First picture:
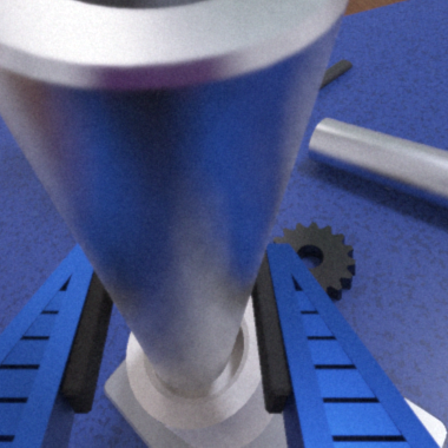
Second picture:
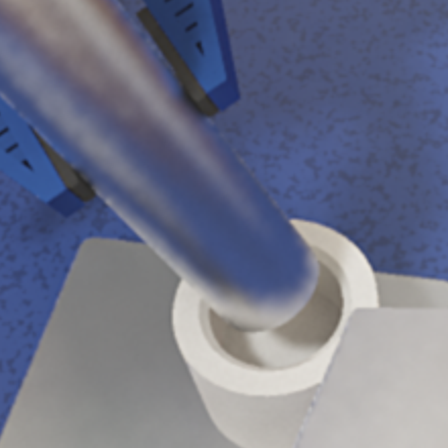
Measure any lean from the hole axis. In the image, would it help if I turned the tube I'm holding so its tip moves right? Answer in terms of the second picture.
No
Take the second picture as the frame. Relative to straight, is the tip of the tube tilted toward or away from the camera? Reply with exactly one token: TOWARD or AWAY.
TOWARD
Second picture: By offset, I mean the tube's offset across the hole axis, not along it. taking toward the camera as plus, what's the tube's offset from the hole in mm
-1.9 mm
